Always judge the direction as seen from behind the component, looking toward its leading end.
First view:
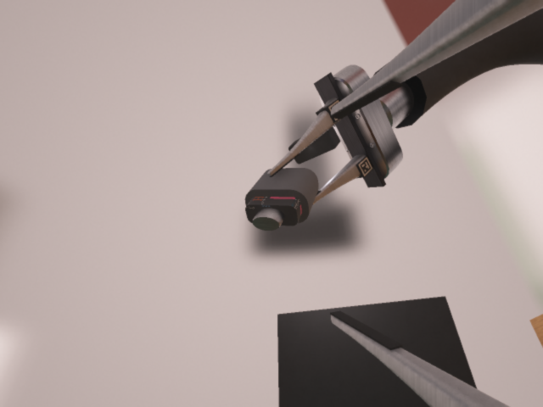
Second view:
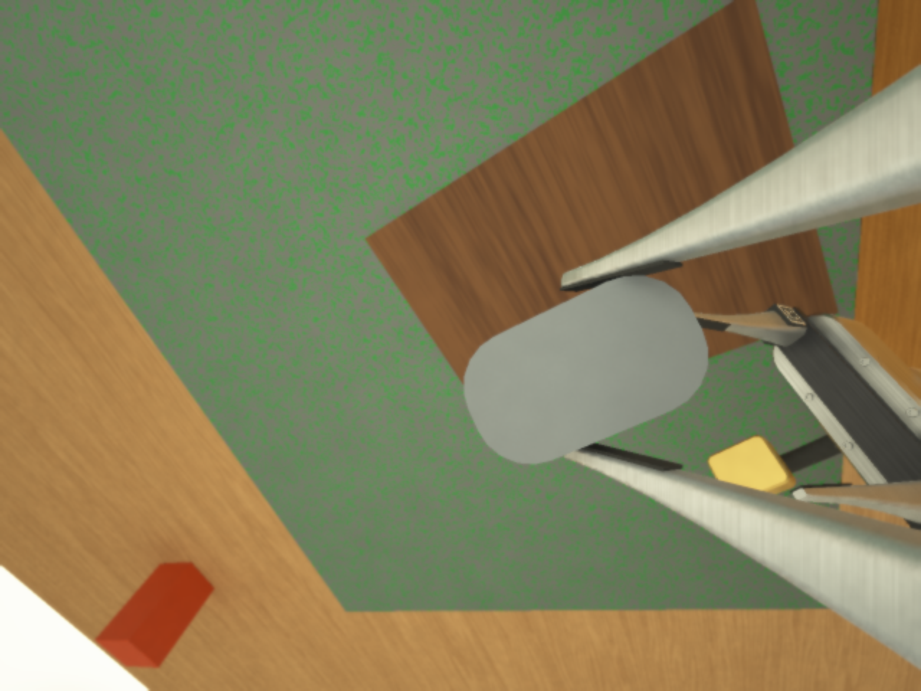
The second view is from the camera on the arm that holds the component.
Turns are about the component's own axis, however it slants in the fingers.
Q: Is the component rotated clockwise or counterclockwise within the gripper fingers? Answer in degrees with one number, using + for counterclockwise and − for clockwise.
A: 25

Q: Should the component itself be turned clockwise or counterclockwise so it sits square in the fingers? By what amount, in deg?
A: Clockwise, 25 degrees
